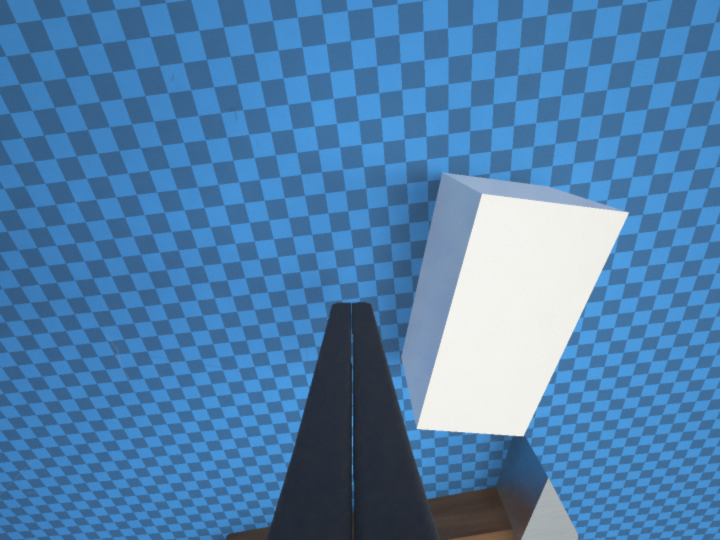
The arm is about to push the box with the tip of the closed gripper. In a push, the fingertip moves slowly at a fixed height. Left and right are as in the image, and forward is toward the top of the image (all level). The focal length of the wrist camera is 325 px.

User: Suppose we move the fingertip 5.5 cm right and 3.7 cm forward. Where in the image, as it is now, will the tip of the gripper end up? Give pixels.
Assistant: [525, 202]

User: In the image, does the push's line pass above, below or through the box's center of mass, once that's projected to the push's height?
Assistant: Above it

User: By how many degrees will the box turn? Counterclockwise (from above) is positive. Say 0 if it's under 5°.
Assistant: -24
